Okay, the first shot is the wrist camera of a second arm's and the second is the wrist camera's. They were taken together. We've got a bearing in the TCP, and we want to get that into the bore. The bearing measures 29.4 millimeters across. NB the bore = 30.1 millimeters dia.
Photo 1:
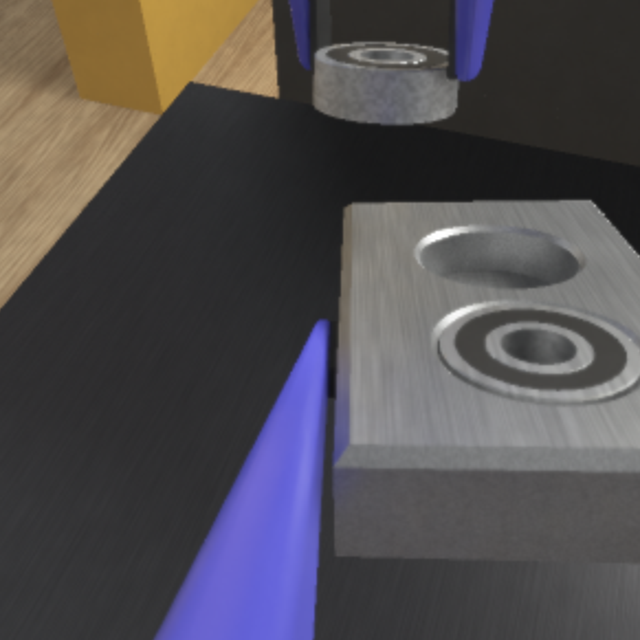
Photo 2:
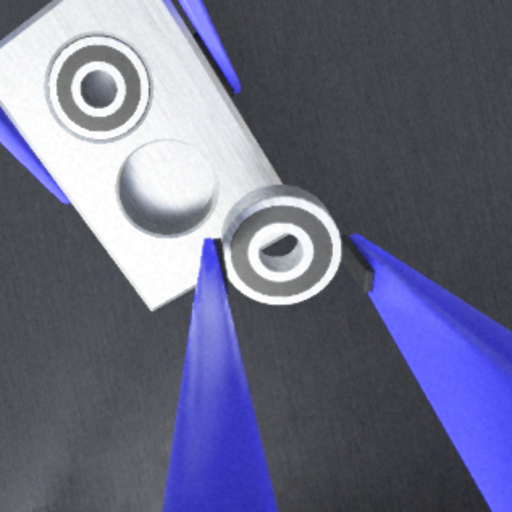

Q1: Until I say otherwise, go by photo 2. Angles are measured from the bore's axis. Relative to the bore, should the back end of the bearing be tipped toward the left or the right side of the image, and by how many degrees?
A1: Toward the right side, 4 degrees

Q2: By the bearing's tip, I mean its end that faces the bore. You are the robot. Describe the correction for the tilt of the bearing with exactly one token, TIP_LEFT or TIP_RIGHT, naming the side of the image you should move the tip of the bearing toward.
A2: TIP_LEFT

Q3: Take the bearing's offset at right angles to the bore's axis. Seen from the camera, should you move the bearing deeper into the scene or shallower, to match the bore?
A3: Shallower

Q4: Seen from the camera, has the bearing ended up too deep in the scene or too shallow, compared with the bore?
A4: Too deep

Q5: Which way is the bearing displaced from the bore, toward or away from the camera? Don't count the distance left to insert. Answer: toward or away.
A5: away

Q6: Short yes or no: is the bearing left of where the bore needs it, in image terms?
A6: No

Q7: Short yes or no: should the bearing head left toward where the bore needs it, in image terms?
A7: Yes
